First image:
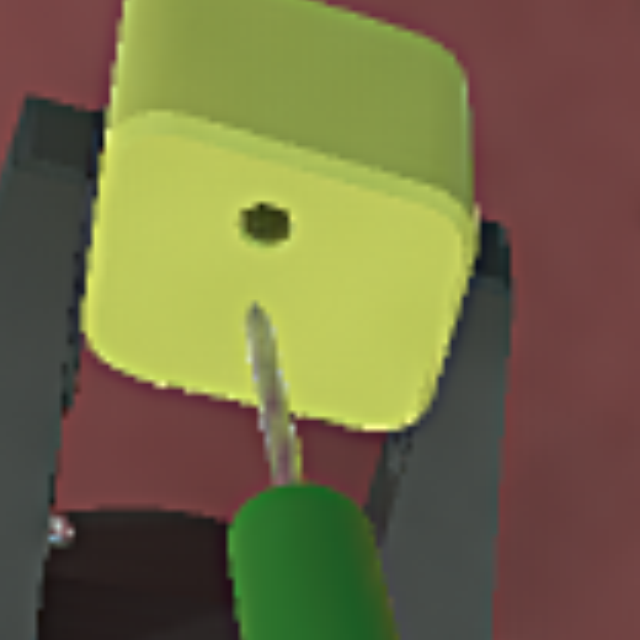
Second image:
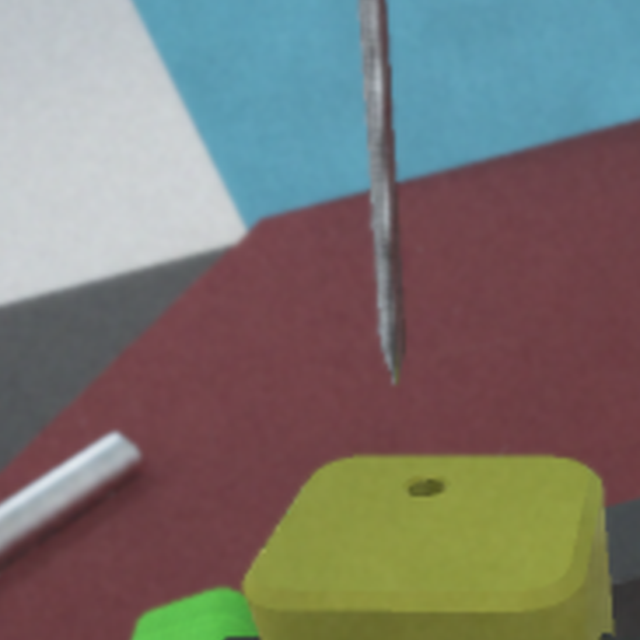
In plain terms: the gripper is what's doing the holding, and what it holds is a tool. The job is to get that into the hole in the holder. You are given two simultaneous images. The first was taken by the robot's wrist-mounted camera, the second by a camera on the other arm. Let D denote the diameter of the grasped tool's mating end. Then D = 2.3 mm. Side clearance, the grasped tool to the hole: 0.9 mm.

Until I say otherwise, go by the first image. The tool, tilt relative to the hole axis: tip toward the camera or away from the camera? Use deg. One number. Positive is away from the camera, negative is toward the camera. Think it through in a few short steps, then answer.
If it were straight, the tool would be seen about 37° from end-on
It's seen about 27° from end-on
Its back end leans 37 - 27 = 10° toward the camera, so its tip points away from the camera
=> +10

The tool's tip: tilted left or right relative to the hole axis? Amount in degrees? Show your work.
Tip at (253, 304)
30 mm back along its center line: (292, 498)
If it were straight, that would be at (240, 554)
The difference has a component of 49.3 px right
At about 14.45 px/mm, that's 49.3 / 14.45 = 3.4 mm
Its back end leans asin(3.4 / 30) = 7° that way, so its tip points left
=> 7° left
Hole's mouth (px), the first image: (267, 227)
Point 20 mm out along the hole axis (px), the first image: (260, 374)
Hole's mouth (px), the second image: (426, 485)
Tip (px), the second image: (396, 383)
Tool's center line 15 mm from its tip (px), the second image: (385, 208)
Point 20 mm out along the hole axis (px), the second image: (384, 282)
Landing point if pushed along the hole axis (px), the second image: (417, 486)
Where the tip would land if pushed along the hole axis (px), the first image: (257, 227)

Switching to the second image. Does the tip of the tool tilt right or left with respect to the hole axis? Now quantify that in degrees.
8° left

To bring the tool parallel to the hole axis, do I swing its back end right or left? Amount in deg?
8° left
